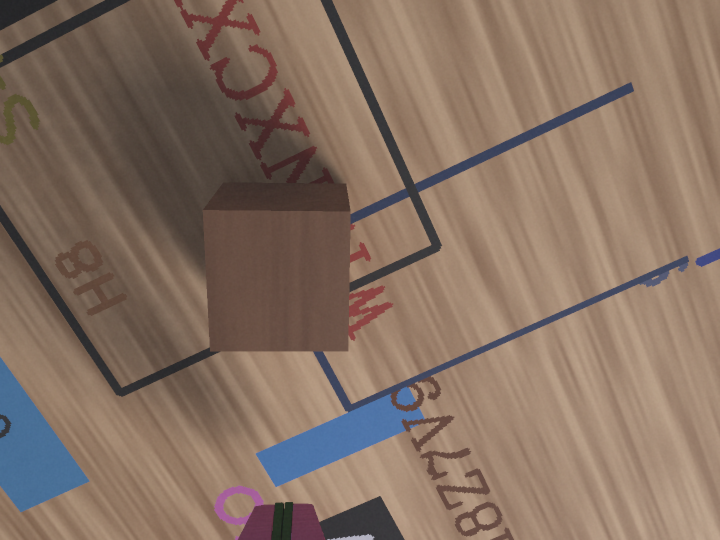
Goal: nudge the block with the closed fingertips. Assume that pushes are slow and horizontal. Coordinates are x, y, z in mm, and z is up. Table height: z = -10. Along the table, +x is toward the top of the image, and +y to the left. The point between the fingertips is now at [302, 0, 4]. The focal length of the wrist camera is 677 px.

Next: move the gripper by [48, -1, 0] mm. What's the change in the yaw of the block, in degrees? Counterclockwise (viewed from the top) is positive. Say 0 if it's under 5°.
0

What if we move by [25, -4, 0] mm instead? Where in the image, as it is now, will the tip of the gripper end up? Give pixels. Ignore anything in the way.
[303, 409]
